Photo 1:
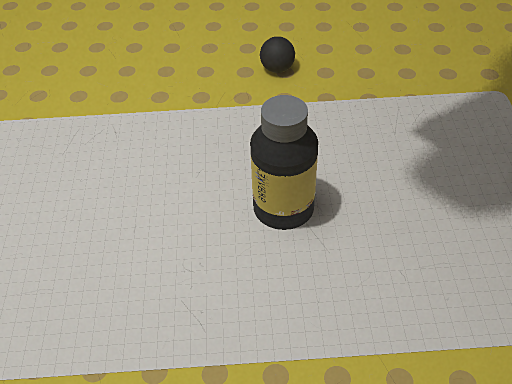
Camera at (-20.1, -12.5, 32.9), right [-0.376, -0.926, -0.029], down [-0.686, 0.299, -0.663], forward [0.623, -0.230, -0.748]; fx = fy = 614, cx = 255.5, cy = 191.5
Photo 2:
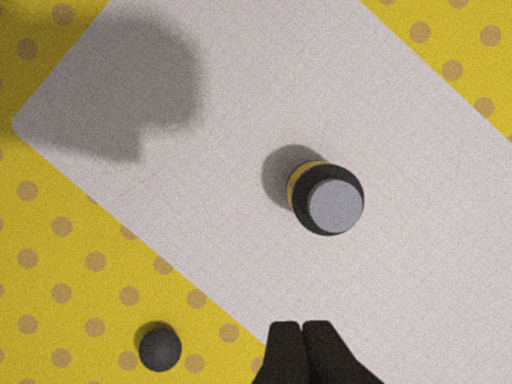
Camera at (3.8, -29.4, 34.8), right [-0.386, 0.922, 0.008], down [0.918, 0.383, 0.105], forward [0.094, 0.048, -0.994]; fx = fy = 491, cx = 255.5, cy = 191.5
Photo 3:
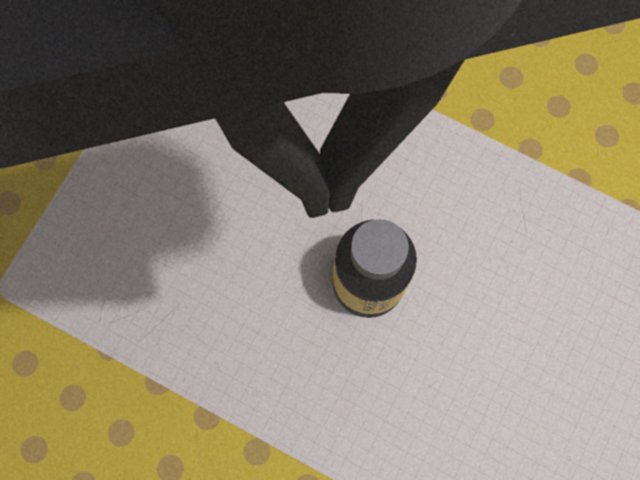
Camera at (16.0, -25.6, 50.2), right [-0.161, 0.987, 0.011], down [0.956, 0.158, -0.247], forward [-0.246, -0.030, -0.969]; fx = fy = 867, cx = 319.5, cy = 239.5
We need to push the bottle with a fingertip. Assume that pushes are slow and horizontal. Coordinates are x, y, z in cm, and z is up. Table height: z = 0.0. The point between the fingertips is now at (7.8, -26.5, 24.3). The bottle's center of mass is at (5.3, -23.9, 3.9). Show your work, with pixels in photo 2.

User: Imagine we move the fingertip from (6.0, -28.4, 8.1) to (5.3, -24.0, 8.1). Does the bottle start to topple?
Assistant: Center of mass: (322, 196)
Path: (253, 185) to (332, 204)
The push is 8.1 cm up, and the edge of the base is 2.1 cm past the center of mass.
Tipping takes table friction over about 0.3, and most tables have more.
Answer: Yes.
